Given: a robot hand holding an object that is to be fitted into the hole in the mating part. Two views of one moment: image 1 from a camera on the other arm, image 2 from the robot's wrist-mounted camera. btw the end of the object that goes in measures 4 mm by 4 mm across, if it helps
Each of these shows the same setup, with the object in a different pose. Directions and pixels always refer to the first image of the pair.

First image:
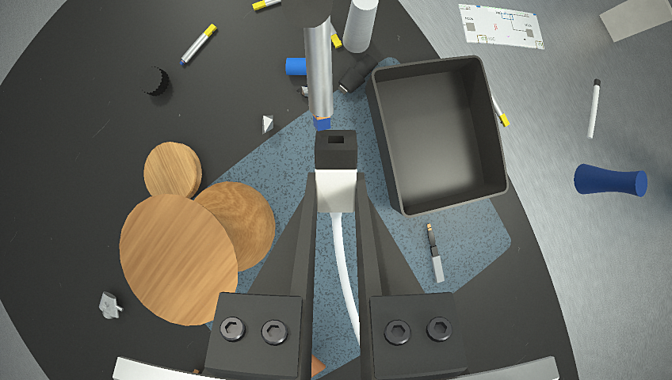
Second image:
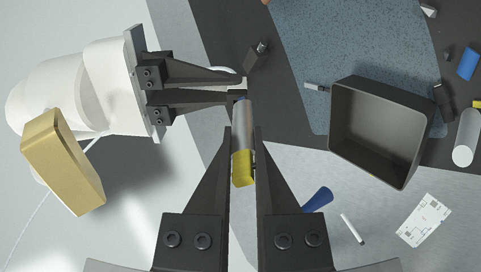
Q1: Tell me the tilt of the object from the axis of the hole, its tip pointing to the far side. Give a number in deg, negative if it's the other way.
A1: 0

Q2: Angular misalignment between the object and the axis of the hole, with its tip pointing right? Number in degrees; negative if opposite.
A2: 2

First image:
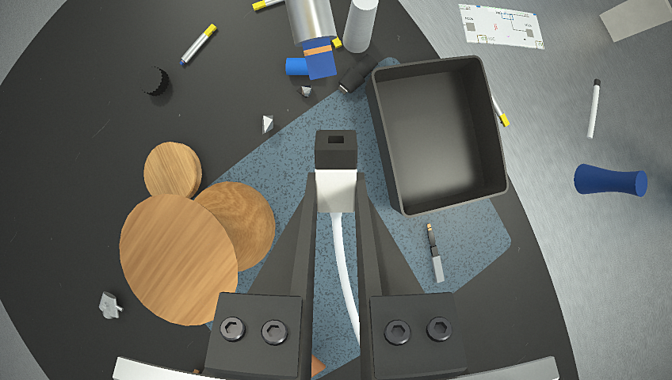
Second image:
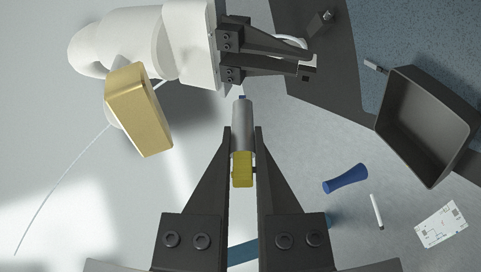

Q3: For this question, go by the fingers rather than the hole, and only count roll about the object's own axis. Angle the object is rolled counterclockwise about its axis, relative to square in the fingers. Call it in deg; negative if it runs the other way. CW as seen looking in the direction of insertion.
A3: 2

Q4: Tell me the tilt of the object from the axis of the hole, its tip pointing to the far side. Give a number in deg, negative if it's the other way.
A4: -16

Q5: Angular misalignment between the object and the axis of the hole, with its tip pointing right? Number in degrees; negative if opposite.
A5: 11

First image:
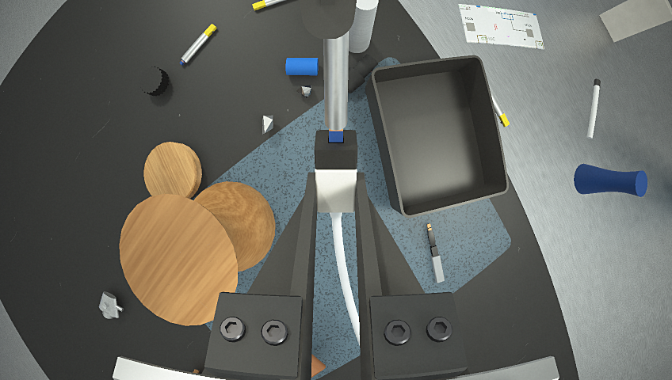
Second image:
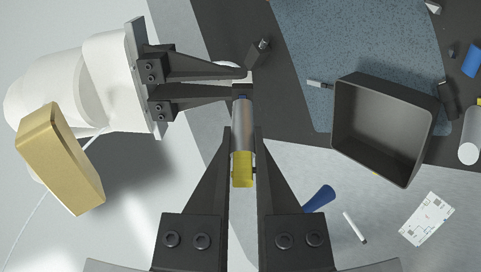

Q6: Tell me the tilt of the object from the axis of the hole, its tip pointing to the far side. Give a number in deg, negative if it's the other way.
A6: 0

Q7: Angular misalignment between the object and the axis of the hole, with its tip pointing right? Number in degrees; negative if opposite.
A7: 0
